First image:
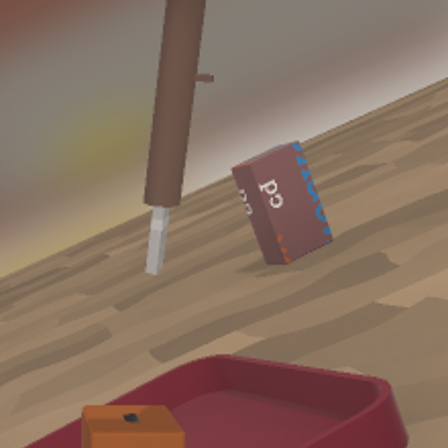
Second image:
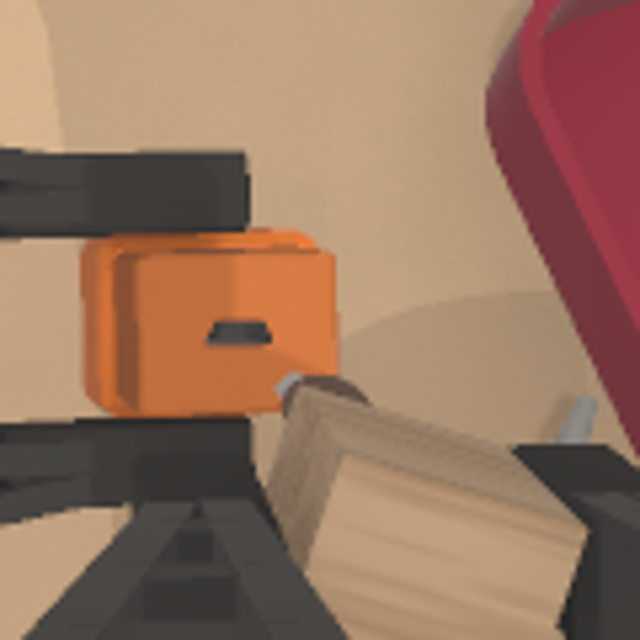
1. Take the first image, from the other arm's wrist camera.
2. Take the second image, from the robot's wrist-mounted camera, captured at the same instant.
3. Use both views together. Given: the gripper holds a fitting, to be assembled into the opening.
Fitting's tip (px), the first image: [153, 270]
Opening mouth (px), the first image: [131, 418]
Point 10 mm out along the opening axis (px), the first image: [132, 357]
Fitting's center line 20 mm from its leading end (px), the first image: [169, 140]
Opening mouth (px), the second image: [239, 333]
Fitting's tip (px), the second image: [311, 389]
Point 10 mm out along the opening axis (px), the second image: [264, 340]
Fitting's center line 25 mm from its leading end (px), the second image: [348, 444]
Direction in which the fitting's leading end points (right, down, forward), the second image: [-0.03, -0.11, 0.99]
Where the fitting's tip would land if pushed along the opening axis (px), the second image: [245, 366]
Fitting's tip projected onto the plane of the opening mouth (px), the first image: [149, 417]
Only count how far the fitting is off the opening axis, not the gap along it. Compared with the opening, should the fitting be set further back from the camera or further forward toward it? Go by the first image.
Further forward
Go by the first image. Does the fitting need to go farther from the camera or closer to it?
Closer to the camera, by 1 mm.
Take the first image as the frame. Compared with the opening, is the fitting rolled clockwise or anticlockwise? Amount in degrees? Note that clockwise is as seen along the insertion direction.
18 degrees clockwise
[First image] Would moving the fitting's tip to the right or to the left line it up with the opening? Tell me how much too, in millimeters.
3 mm left
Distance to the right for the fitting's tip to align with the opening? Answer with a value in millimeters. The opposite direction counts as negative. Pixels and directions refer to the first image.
-3
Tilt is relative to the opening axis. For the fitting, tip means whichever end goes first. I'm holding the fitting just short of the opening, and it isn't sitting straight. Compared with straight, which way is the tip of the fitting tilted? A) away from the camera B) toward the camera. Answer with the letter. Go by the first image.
A
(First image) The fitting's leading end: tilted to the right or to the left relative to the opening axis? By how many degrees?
5 degrees left
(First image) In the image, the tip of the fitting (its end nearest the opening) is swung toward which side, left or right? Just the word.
left
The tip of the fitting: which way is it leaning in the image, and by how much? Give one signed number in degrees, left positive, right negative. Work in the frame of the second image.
-8°
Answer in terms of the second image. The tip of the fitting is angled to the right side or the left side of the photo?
It is angled to the right side.
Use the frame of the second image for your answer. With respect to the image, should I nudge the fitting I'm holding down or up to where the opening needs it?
up
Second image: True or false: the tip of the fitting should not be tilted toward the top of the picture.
True
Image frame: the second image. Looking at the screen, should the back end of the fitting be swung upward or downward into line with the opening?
upward
